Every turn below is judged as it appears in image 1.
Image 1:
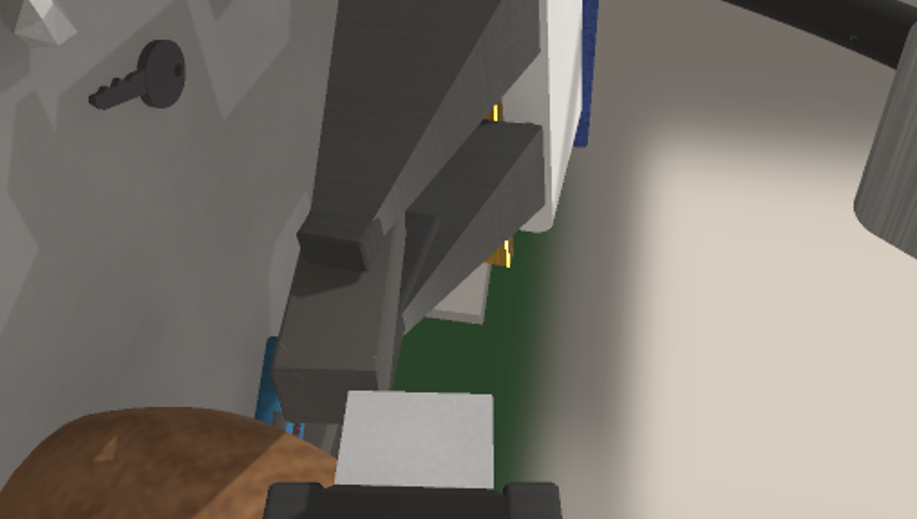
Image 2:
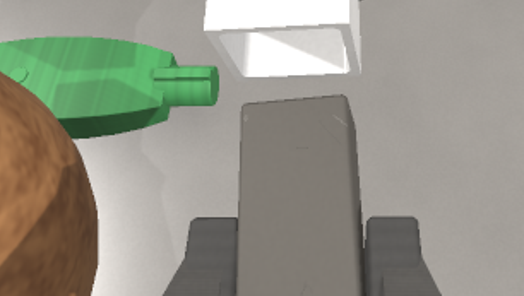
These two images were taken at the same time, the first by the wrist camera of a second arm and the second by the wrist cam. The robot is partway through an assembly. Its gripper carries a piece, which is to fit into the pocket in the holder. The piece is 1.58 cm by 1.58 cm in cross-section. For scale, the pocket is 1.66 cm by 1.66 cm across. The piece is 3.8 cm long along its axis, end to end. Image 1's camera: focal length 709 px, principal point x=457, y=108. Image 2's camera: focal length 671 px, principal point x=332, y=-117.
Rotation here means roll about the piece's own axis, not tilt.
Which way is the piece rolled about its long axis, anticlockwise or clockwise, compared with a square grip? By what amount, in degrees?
clockwise, 6 degrees
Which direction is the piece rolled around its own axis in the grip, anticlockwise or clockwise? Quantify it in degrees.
clockwise, 6 degrees
